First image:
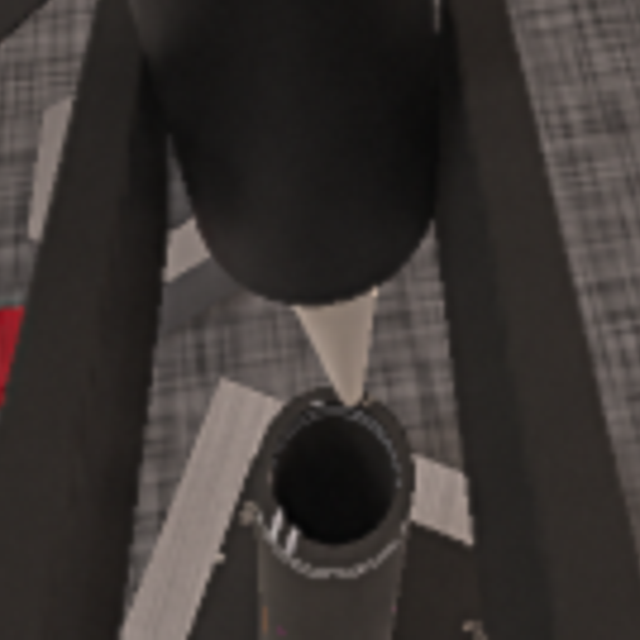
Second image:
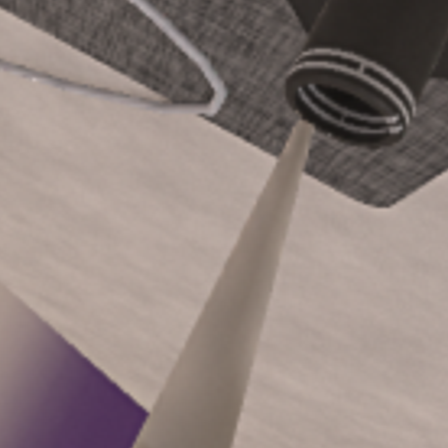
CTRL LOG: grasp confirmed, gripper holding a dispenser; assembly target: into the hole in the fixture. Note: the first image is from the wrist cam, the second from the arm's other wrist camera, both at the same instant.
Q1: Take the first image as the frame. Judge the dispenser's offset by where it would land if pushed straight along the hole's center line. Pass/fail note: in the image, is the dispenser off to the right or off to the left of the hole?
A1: Off to the right

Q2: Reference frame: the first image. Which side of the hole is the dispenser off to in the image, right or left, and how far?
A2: Right, 0.9 mm

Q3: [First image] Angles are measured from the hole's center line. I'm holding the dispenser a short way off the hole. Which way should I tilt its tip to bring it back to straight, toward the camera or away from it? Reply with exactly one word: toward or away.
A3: toward

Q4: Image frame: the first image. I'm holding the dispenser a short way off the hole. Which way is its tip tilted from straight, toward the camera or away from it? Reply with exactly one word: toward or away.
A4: away

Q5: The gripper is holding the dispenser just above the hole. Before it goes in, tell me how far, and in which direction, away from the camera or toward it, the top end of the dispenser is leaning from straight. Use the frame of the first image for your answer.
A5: 2 degrees, toward the camera

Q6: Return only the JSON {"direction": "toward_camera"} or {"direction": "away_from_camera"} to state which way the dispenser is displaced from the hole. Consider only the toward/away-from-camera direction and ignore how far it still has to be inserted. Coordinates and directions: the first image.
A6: {"direction": "away_from_camera"}

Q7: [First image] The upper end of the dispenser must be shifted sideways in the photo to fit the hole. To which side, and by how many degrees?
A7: Right, 4°

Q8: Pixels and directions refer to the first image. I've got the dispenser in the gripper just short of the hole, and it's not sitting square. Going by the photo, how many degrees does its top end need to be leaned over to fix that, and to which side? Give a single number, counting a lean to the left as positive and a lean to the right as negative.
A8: -4°
